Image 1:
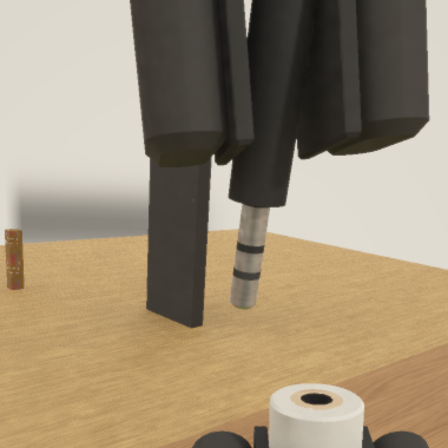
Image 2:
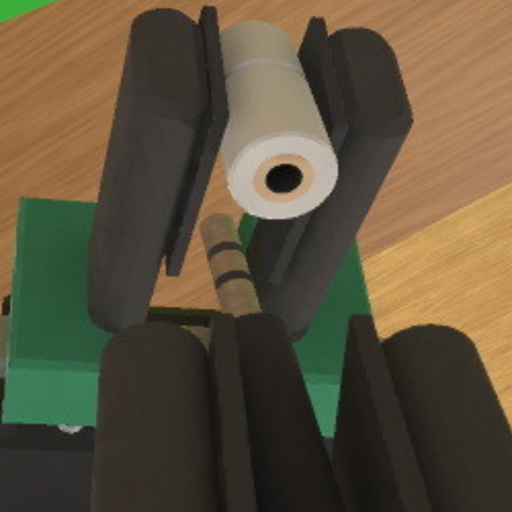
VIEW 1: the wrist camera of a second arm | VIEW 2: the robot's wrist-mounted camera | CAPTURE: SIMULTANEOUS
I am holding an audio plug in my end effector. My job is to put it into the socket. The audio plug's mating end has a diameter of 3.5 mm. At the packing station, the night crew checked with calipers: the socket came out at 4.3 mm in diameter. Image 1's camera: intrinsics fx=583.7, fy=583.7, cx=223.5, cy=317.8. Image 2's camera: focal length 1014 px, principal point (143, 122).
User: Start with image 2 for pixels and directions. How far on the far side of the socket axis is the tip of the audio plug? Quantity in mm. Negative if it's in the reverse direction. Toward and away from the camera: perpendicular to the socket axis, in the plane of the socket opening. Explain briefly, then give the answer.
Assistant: Image 2: tip at (215, 221), socket at (283, 178)
Image 1: tip at (242, 305), socket at (316, 399)
Let g be the gap along the axis, d the offset away from image 2's camera, and s the offset to the right in image 2
s ≈ -8.0 mm
In image 2 it looks 2.2 mm out along the axis: 0.63 g + 0.78 d + 0.04 s = 2.2
In image 1 it looks 11.6 mm out along the axis: 0.93 g - 0.32 d + 0.2 s = 11.6
Solving: g = 12.0 mm, d = -6.4 mm
=> -6.4
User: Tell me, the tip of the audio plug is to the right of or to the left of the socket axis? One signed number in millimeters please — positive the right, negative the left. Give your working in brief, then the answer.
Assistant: Tip at (215, 221), socket at (283, 178)
Gap along the axis ≈ 12.1 mm
Pushed straight in, it lands at (201, 150)
Its miss has a component of 72.8 px to the left
Scale that way ≈ 9.06 px/mm
Offset = 72.8 / 9.06 = 8.0 mm
=> -8.0
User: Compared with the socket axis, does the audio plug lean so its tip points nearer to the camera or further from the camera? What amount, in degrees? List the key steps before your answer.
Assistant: Tip at (215, 221)
20 mm back along its center line: (265, 395)
If it were straight, that would be at (245, 374)
The difference has a component of 28.1 px further from the camera
At about 8.05 px/mm, that's 28.1 / 8.05 = 3.5 mm
Its back end leans asin(3.5 / 20) = 10° that way, so its tip points nearer to the camera
=> nearer, 10°
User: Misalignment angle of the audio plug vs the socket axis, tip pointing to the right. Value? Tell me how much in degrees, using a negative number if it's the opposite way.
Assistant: -3
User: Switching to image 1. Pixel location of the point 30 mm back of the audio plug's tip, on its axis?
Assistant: (276, 59)
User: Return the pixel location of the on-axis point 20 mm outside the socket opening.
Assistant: (323, 248)
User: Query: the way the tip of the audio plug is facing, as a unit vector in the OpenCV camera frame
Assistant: [-0.12, 0.92, 0.38]
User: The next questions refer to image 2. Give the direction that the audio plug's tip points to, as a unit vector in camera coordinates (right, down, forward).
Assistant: [-0.16, -0.67, 0.72]
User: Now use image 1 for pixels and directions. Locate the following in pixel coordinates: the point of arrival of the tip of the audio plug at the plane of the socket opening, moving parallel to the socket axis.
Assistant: (241, 391)
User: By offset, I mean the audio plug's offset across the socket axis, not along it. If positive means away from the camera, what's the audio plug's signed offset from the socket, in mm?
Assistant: +1.9 mm
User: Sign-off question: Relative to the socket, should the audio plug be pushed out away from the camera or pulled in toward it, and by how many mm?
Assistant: In toward the camera, 1.9 mm
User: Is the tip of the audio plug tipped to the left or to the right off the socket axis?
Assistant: left
